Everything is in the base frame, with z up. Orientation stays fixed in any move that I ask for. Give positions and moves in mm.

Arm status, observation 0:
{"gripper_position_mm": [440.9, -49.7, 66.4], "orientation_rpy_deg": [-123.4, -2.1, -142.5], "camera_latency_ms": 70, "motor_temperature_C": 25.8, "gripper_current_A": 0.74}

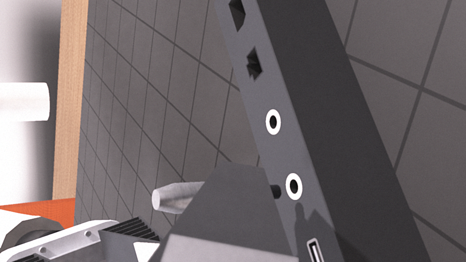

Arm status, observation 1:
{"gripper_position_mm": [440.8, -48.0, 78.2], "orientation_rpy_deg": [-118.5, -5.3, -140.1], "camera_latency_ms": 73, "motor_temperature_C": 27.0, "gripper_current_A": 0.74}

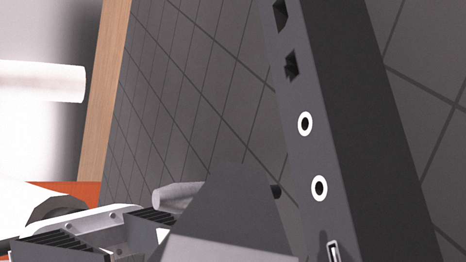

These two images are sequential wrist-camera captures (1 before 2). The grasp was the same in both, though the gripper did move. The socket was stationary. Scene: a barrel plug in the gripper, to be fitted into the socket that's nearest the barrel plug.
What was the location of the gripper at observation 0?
[440.9, -49.7, 66.4]
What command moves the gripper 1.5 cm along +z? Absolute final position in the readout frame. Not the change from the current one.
[440.8, -48.0, 93.2]
